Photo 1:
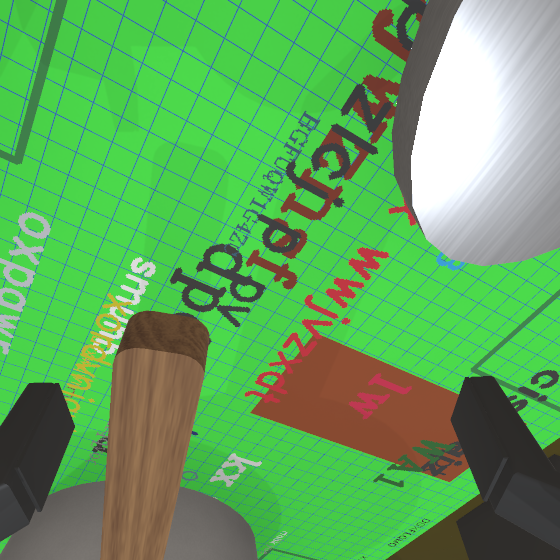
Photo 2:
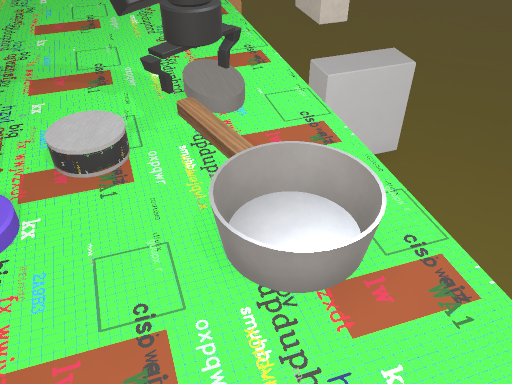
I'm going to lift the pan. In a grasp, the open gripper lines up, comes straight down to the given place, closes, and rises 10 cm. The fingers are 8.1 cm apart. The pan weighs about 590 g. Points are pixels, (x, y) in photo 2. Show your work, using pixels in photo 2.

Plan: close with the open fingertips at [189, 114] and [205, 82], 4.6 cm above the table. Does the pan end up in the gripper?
Way in: a finger hits the pan at [183, 109].
Answer: No
